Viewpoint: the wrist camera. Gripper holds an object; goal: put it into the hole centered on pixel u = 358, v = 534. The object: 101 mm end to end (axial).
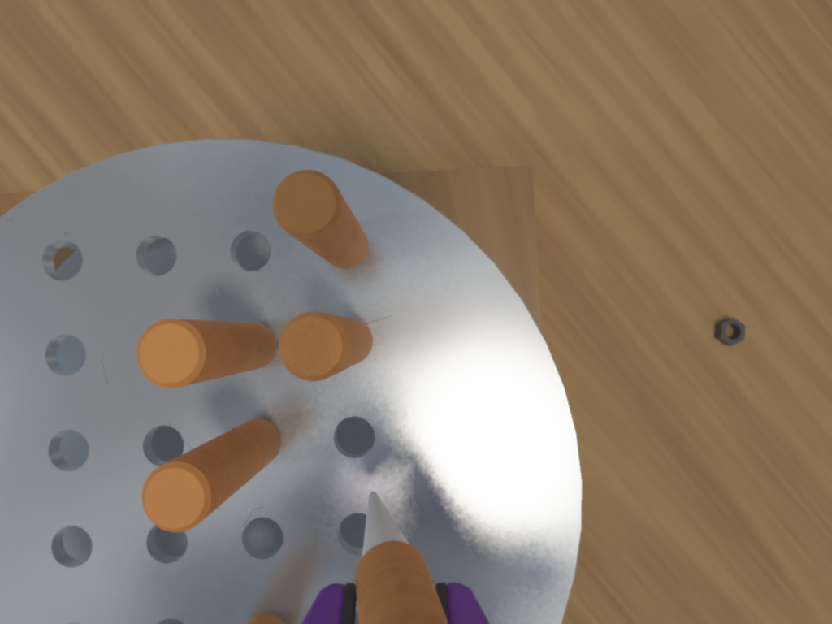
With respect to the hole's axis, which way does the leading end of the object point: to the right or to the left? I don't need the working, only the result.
Left
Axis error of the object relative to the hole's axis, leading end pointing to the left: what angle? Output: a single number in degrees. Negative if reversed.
9.1
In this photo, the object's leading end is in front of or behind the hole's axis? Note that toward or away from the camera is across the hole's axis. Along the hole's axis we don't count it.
In front
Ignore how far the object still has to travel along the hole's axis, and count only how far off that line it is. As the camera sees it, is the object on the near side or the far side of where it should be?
the near side
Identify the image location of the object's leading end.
(373, 495)
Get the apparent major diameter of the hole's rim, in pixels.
42
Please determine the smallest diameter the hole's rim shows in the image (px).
41
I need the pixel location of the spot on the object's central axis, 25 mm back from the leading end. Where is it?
(381, 533)
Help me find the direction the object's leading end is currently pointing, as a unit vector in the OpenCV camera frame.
[-0.14, -0.02, 0.99]
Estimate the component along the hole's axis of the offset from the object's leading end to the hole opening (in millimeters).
14.1
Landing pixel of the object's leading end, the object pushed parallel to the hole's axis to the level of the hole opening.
(377, 481)
